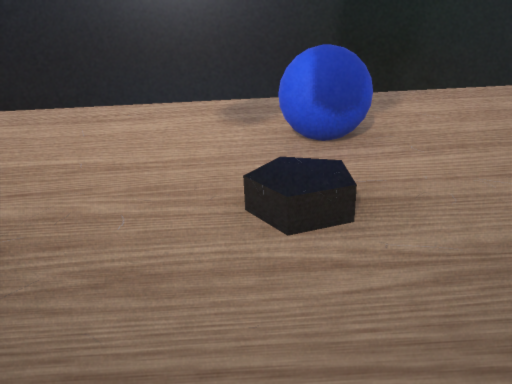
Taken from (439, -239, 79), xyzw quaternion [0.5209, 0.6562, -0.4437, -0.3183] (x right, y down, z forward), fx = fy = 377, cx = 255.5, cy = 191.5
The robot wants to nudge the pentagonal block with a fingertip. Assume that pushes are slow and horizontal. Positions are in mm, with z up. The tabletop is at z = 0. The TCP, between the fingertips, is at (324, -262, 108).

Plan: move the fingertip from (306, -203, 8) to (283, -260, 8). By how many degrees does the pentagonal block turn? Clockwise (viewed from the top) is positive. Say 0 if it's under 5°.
0
